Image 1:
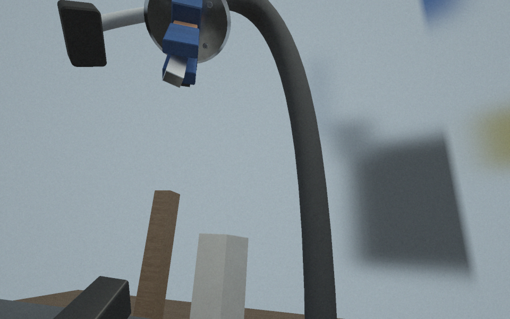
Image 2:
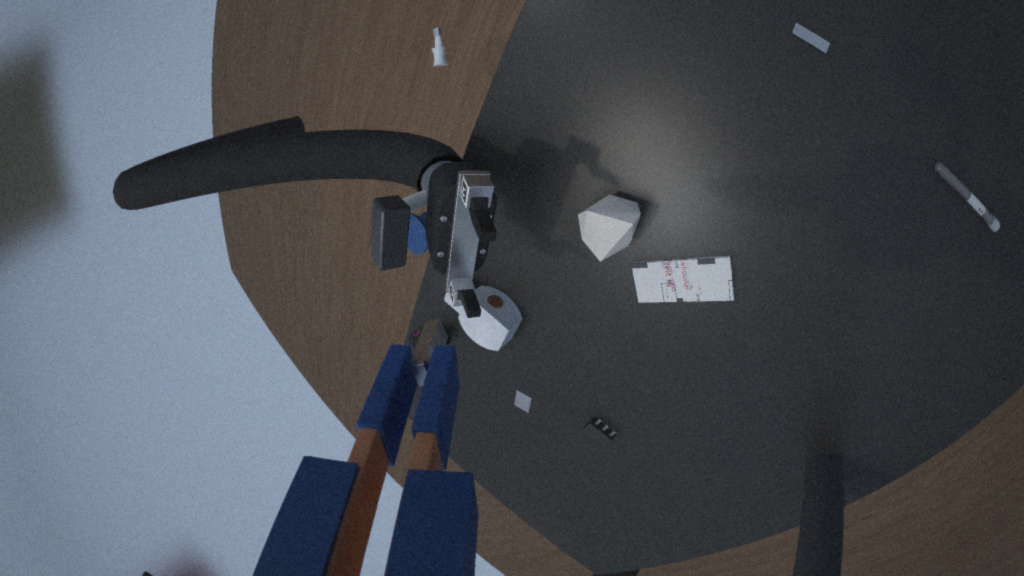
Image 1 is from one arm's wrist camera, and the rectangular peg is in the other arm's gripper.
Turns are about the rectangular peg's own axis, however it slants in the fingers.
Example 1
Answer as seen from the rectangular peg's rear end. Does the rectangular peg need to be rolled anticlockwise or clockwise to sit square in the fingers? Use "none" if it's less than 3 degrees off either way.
clockwise
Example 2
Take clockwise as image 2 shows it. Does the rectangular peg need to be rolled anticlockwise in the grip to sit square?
no
